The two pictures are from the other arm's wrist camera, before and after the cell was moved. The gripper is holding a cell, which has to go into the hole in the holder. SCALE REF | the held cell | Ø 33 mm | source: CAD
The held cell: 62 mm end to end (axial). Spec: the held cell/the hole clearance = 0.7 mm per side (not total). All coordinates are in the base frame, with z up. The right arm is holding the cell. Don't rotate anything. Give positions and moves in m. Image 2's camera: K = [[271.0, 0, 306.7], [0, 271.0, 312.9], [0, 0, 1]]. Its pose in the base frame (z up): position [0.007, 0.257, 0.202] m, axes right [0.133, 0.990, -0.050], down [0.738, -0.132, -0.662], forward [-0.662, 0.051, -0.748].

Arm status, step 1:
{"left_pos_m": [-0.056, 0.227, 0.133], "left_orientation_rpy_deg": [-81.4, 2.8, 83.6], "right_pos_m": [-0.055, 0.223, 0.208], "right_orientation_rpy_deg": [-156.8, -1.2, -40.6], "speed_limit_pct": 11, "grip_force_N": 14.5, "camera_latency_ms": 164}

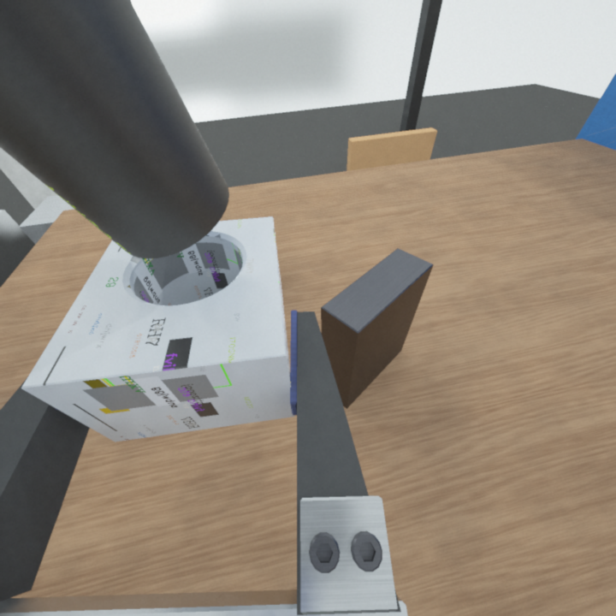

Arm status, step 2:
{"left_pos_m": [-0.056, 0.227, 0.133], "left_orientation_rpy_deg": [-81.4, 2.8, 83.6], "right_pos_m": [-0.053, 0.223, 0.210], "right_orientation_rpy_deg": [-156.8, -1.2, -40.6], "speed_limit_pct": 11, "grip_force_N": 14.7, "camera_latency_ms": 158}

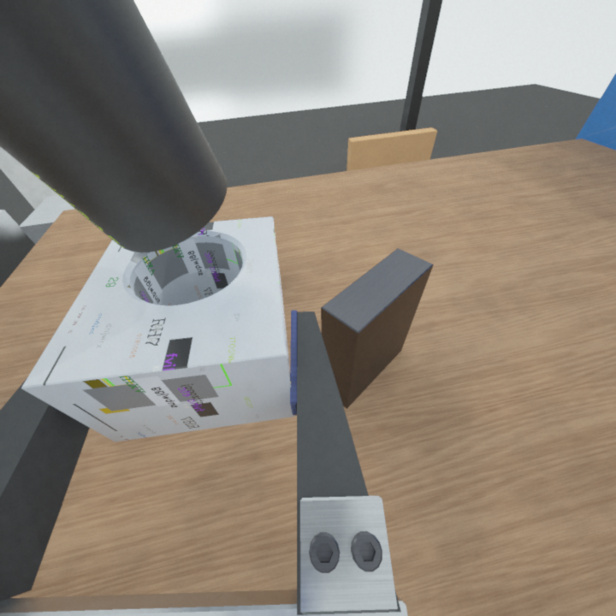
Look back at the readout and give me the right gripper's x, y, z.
[-0.053, 0.223, 0.210]
